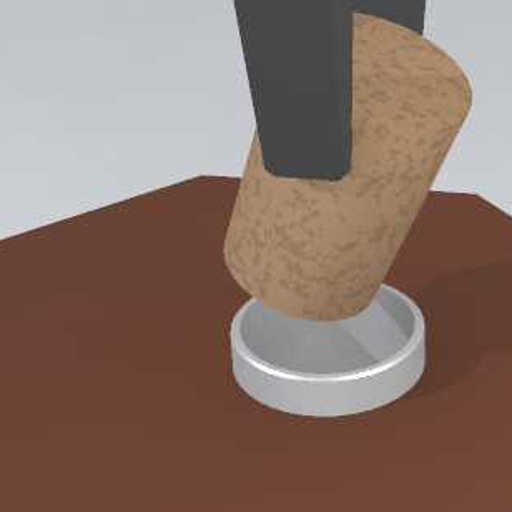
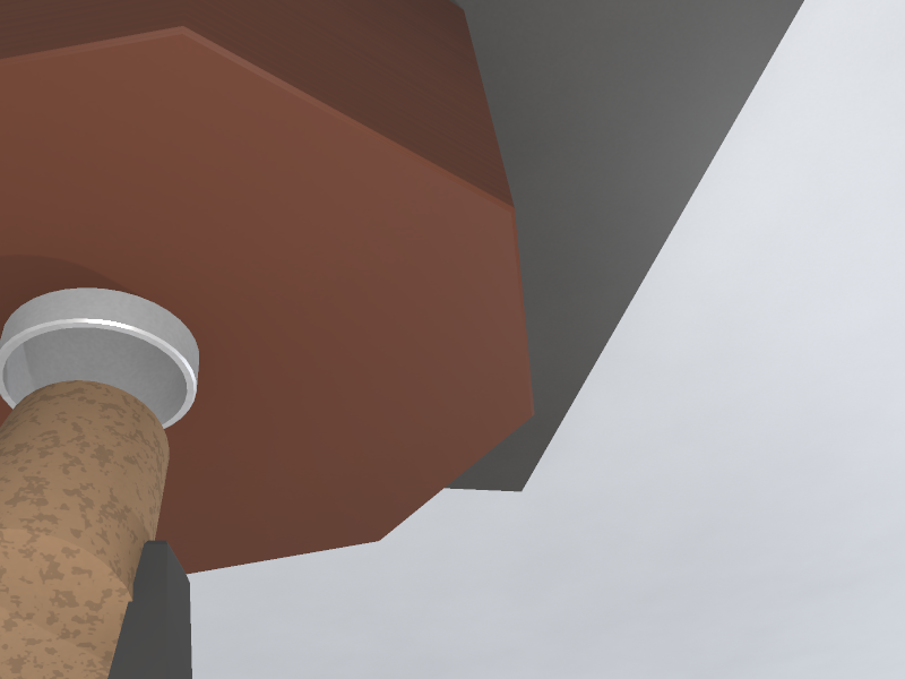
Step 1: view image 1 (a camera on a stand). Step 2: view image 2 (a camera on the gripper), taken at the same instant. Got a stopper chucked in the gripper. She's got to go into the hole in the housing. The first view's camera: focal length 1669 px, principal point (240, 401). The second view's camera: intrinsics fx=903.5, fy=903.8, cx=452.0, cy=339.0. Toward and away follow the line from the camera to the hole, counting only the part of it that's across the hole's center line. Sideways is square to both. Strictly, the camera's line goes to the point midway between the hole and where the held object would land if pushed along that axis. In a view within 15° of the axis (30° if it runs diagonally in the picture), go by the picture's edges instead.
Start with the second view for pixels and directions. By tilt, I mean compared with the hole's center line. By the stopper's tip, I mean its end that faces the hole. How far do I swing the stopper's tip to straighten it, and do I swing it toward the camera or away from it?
20°, toward the camera
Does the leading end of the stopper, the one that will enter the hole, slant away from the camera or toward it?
away
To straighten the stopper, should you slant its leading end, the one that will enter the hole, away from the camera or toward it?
toward
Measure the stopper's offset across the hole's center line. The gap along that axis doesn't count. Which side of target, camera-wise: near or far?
Far.
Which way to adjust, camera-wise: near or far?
Near.
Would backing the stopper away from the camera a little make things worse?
Yes
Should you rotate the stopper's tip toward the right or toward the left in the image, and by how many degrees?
Toward the left, 7°
